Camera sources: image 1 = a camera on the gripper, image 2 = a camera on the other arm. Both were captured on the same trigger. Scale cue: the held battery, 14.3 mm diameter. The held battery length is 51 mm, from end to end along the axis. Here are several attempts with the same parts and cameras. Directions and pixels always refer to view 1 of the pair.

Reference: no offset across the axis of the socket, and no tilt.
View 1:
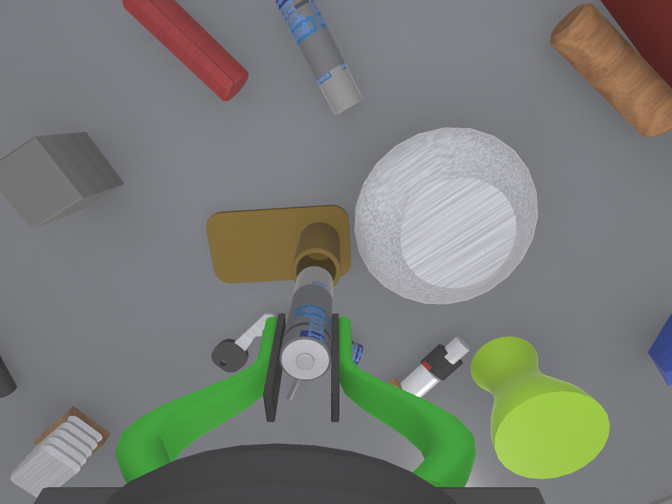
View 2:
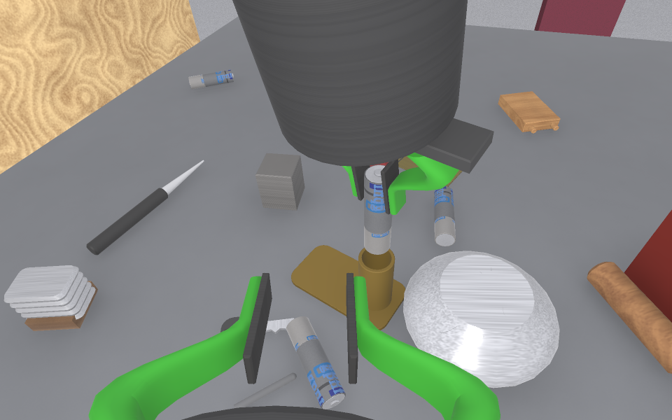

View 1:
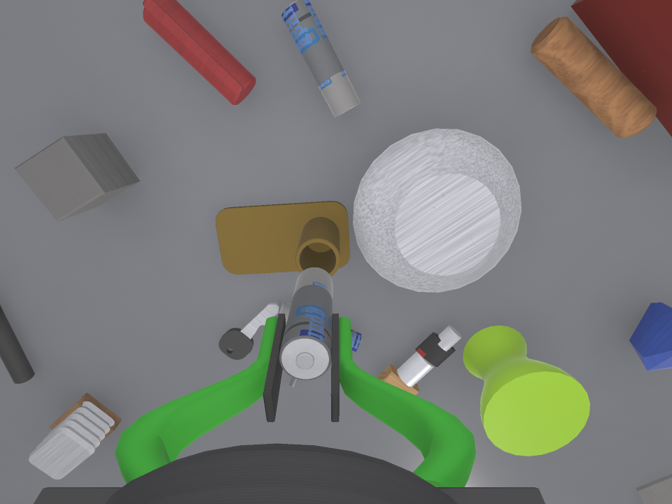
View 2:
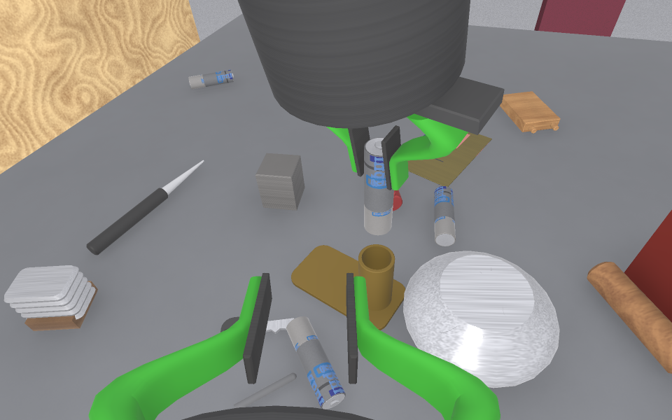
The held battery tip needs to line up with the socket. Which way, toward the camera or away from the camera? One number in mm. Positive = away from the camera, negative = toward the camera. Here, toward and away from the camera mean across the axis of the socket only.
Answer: 0
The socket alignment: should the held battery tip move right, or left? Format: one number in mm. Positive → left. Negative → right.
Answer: 0
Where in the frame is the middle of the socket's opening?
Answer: (317, 260)

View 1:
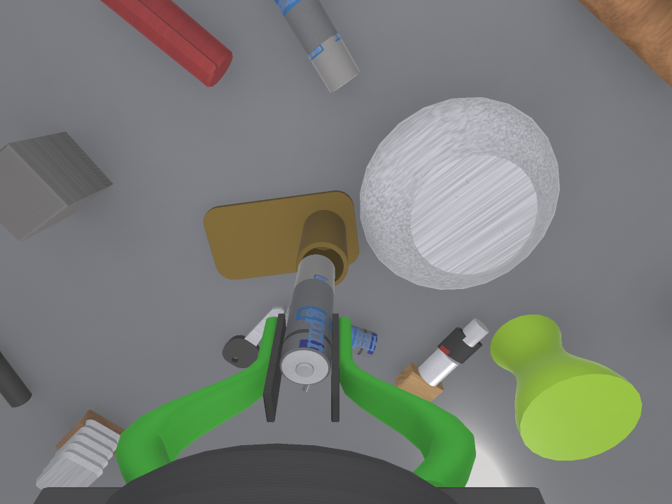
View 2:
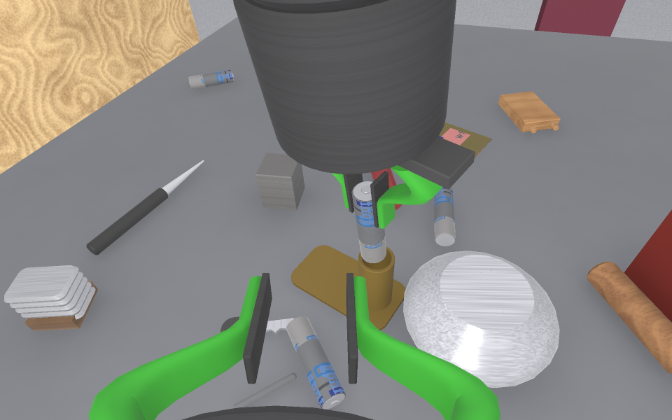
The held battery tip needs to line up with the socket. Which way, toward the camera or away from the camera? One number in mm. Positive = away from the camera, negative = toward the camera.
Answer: 0
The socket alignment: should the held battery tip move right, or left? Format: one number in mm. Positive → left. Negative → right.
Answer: -2
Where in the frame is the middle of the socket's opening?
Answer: (322, 266)

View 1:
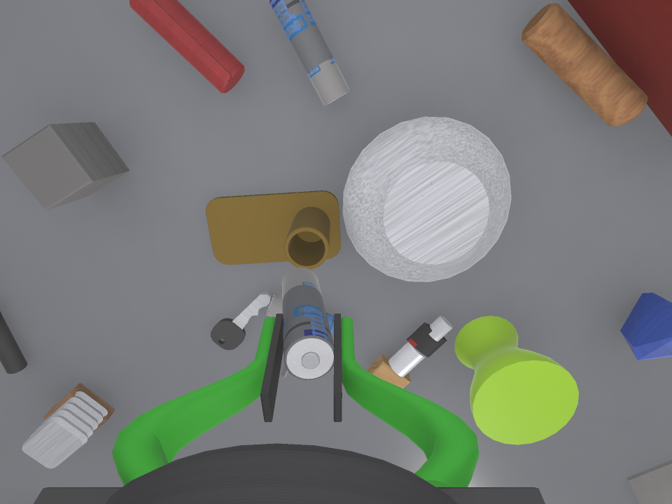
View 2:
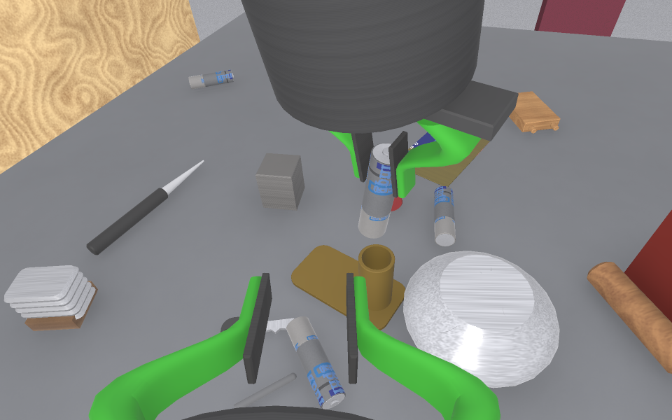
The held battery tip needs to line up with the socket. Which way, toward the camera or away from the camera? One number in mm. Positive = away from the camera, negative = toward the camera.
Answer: -4
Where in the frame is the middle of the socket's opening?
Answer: (306, 249)

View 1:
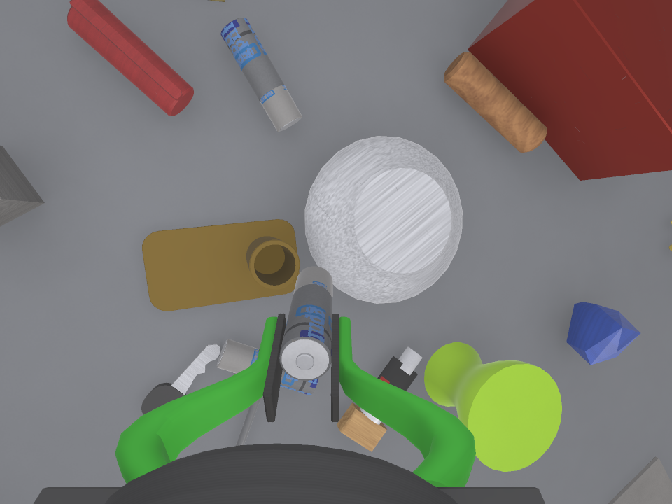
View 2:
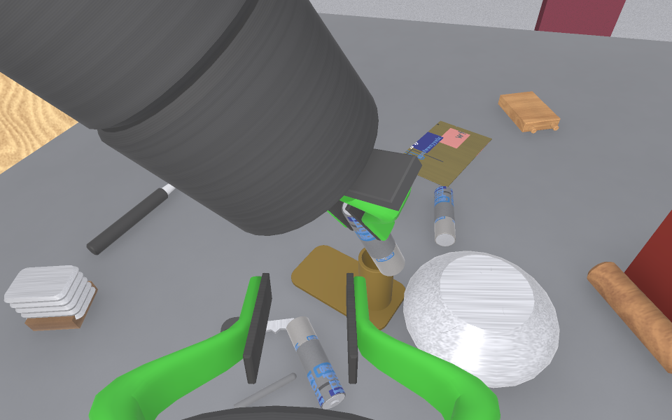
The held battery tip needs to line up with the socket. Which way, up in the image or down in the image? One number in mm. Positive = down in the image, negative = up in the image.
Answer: -6
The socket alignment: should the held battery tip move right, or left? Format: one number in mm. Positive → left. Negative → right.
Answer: 14
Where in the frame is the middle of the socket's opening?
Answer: (275, 265)
